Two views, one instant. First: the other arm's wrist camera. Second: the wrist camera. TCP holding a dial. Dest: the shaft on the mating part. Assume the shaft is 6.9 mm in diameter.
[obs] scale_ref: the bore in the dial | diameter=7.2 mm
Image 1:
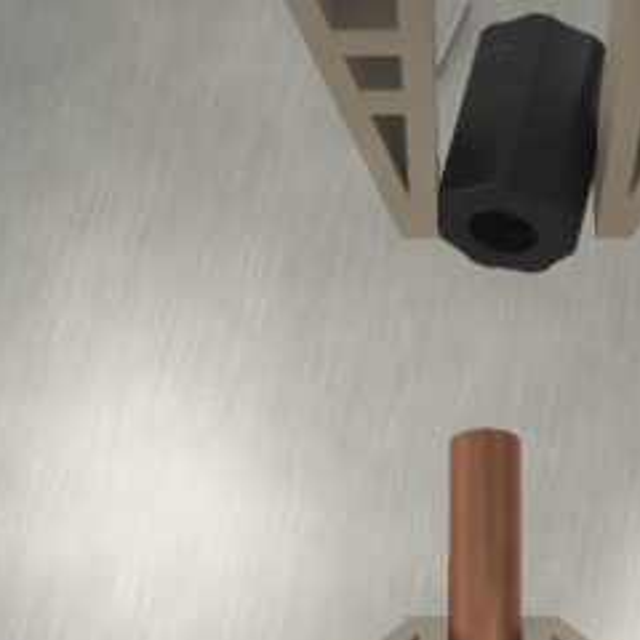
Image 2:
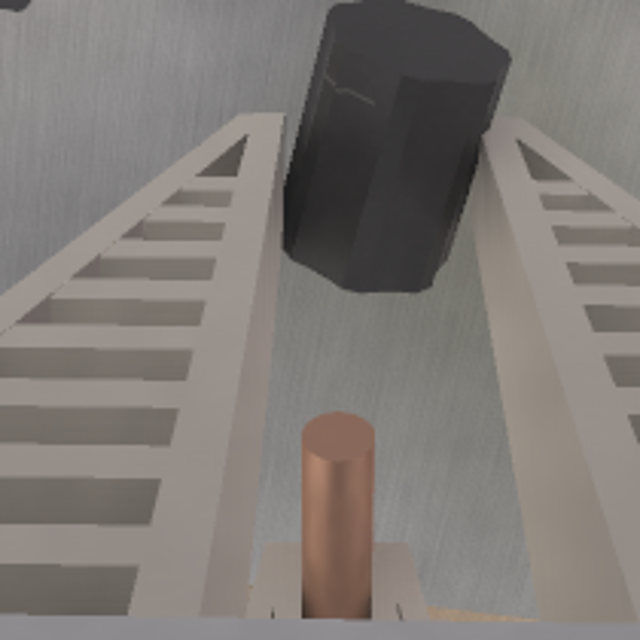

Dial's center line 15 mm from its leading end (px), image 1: (534, 107)

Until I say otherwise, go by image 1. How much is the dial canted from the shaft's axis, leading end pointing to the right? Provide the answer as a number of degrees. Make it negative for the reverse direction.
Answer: -13
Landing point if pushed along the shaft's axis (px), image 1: (502, 437)

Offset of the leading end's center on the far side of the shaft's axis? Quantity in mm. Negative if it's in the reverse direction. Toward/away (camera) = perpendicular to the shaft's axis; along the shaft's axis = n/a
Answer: -1.3
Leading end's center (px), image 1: (502, 232)
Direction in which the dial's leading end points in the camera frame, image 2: [-0.23, 0.86, 0.45]
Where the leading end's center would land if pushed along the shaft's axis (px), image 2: (356, 445)
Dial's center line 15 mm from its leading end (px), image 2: (403, 92)
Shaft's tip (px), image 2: (338, 436)

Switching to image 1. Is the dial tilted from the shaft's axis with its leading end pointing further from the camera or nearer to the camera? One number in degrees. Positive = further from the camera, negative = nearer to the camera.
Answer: -1
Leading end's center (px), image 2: (360, 245)
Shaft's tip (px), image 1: (485, 442)
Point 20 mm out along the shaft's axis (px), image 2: (340, 257)

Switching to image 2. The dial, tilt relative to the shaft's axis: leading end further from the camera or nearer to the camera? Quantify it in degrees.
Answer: Nearer, 1°
